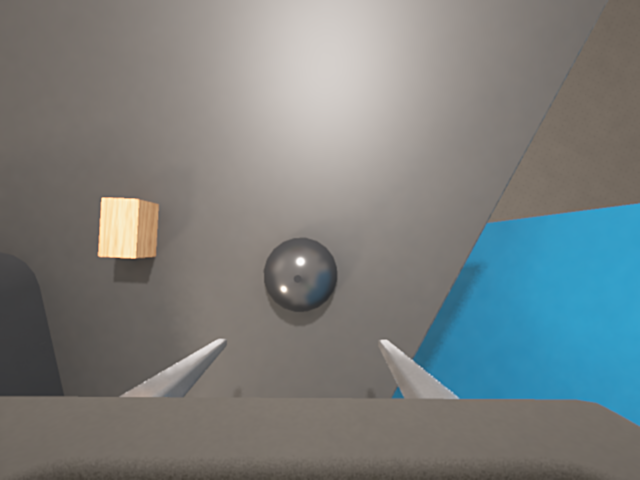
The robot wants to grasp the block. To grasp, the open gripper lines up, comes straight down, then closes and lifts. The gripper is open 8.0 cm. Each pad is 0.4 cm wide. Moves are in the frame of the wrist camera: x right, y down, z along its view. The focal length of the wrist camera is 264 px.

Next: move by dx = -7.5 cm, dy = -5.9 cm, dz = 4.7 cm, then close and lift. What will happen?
A finger hits the block on the way in.
